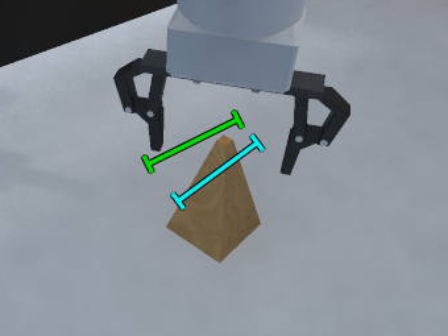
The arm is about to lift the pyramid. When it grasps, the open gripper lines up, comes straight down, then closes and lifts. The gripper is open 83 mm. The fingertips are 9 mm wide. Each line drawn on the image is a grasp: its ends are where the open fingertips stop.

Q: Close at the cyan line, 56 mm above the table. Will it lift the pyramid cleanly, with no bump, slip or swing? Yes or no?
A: Yes
